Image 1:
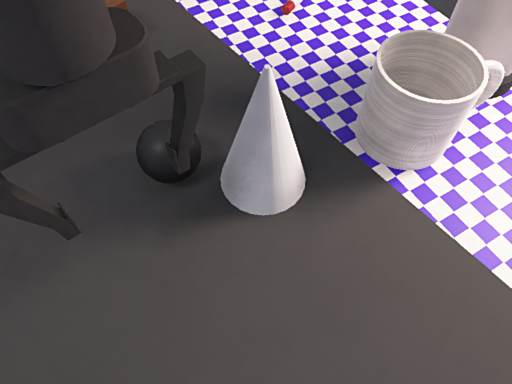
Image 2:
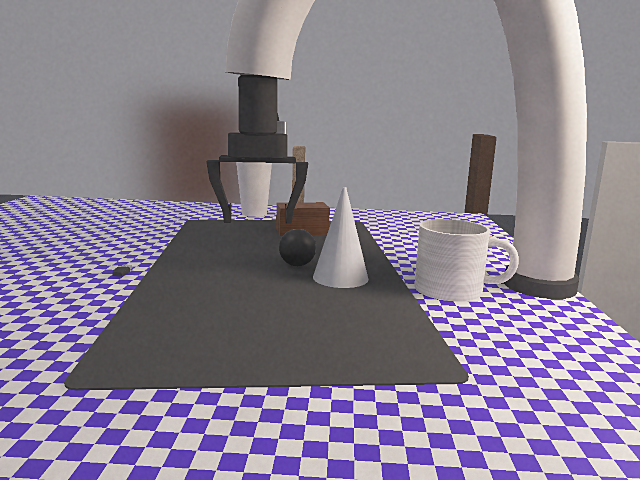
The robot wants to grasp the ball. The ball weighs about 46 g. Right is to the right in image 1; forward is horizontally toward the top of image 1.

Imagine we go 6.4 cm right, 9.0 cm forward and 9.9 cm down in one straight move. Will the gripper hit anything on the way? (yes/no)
yes
